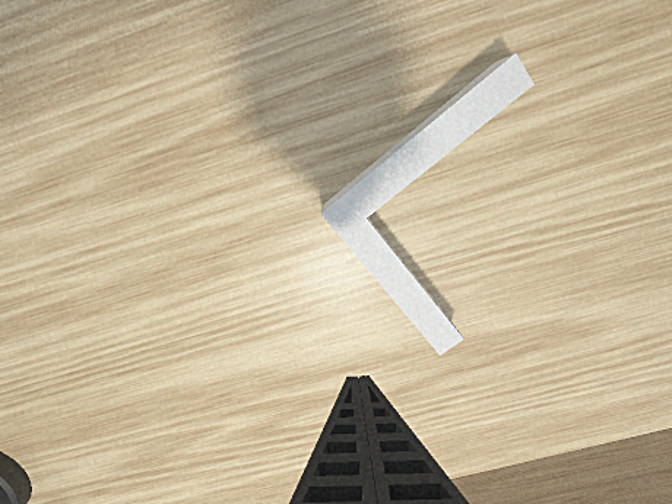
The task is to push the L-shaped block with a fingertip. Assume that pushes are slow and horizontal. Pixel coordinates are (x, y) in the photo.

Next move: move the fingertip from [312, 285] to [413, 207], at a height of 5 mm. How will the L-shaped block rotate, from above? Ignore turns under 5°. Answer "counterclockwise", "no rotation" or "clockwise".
no rotation

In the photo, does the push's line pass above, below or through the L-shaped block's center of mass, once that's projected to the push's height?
Through it

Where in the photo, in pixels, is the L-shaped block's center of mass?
[409, 214]
